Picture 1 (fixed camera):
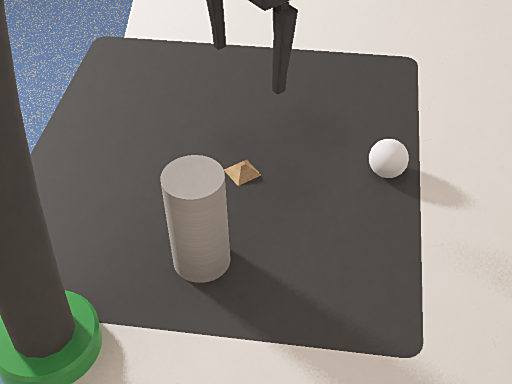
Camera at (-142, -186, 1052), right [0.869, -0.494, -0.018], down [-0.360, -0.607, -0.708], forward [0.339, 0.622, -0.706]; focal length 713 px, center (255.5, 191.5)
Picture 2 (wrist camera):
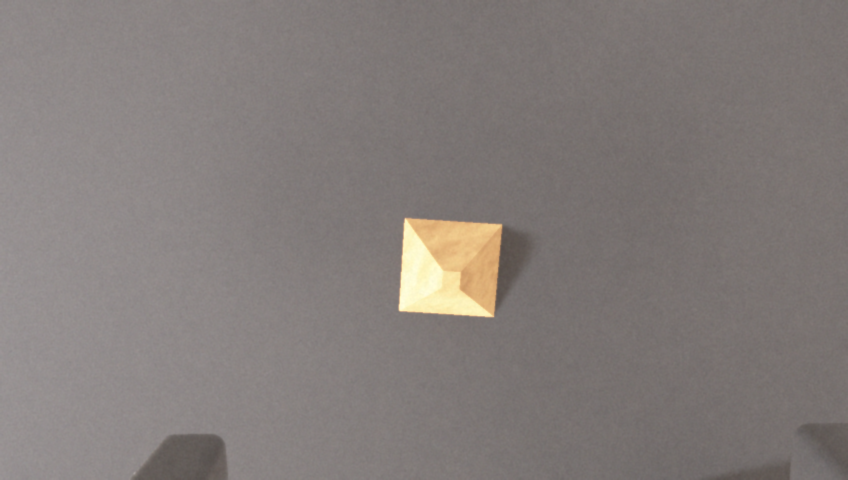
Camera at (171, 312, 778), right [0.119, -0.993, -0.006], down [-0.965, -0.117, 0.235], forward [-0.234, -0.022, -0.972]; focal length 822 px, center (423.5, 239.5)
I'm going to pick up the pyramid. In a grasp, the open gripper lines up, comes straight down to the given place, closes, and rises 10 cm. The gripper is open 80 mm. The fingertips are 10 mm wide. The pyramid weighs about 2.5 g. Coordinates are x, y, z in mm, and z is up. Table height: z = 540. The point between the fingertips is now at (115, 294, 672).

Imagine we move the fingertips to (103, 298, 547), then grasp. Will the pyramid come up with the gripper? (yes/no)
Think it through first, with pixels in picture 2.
Open fingertips: (310, 286) and (584, 281)
Their height above the table: 7 mm
Way in: clear.
The fingers overlap it by 6 mm from their tips.
They meet a corner or a slope.
That's too steep for friction to hold.
Answer: no

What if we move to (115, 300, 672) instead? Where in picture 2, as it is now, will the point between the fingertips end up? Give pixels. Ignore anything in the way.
(467, 457)

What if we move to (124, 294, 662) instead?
(510, 375)

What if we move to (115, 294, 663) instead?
(503, 435)

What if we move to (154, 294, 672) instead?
(550, 196)
